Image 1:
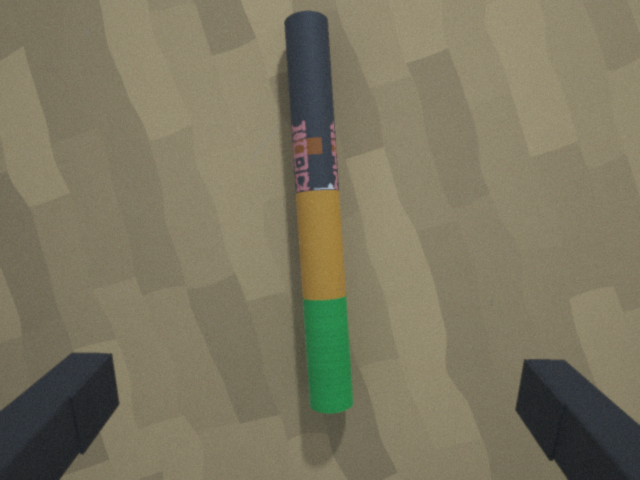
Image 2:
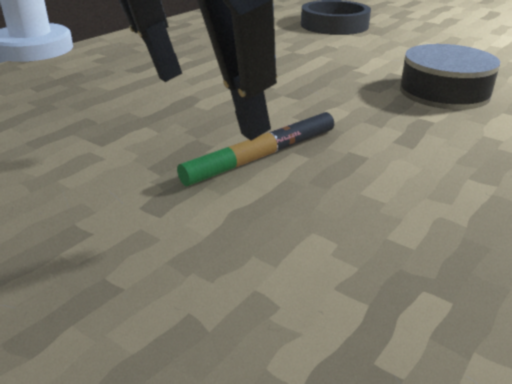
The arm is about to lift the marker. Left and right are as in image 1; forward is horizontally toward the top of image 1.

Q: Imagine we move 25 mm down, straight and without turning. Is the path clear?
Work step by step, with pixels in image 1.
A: Path of the gripper's tip: [317, 382] to [318, 352]
Height above the table: 55 mm to 30 mm
Nothing is in the way.
Answer: Yes

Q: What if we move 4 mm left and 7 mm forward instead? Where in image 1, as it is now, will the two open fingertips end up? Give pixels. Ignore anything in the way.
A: [99, 352] and [502, 358]

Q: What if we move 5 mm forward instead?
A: [116, 358] and [519, 364]

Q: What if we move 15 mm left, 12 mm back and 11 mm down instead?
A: [83, 408] and [447, 414]

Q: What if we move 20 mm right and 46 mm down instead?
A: [233, 333] and [511, 337]

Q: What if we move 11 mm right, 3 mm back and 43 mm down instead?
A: [206, 344] and [490, 349]

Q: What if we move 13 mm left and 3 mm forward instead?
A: [65, 367] and [468, 373]

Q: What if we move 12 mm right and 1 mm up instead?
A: [164, 380] and [569, 385]

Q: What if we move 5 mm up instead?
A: [106, 386] and [528, 392]
